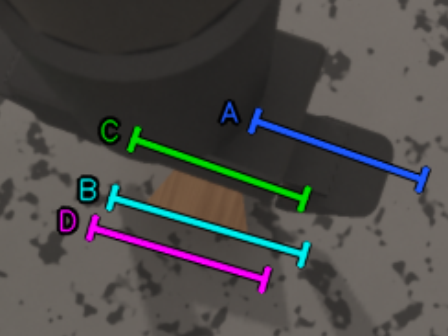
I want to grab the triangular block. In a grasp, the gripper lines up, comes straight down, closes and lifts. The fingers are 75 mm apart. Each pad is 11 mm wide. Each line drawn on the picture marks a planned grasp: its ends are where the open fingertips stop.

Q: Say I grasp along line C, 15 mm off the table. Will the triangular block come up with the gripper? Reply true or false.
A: true
